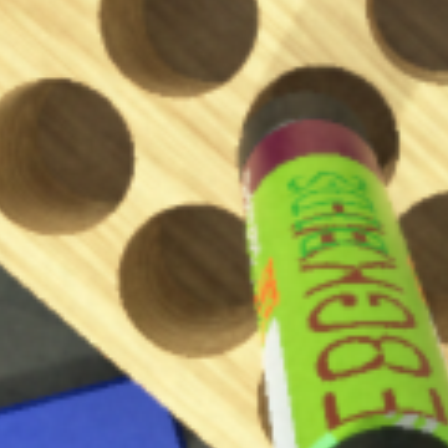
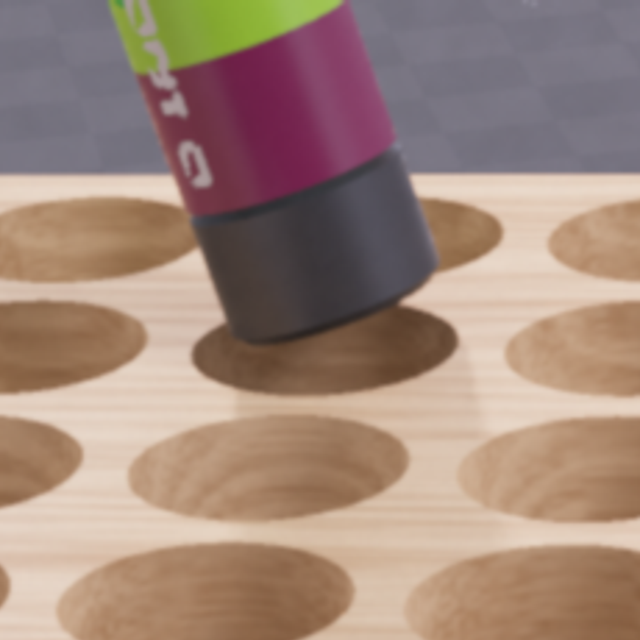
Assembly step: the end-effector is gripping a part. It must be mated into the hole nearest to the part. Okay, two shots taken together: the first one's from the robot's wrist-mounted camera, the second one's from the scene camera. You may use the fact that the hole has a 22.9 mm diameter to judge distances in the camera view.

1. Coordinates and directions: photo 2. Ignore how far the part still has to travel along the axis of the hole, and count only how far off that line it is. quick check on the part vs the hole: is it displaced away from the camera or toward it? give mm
away from the camera, 2 mm
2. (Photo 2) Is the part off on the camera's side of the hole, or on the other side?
the other side
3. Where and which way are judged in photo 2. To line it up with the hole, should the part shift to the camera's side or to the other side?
the camera's side
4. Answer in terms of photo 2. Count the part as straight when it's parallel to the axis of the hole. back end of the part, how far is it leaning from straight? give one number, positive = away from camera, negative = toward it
+9°
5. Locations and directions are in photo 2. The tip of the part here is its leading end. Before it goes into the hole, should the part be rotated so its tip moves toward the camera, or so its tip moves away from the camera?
It should be rotated so its tip moves away from the camera.
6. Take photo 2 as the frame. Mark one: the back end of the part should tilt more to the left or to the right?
right
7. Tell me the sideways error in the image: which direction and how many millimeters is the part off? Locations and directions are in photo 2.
Right, 1 mm
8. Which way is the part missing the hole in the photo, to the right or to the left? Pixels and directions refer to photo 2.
It's missing it to the right.
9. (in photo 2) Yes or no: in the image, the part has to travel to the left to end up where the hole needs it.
Yes
